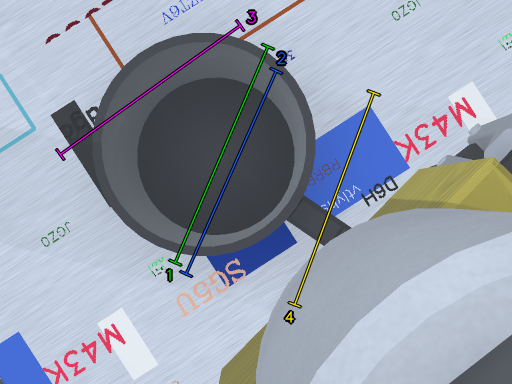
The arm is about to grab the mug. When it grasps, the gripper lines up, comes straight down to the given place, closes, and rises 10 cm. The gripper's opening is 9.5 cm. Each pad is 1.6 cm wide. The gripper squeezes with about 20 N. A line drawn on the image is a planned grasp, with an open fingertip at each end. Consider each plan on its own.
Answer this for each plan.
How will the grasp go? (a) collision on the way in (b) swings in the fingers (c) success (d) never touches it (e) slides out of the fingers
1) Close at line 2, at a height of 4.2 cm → c
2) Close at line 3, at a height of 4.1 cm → e
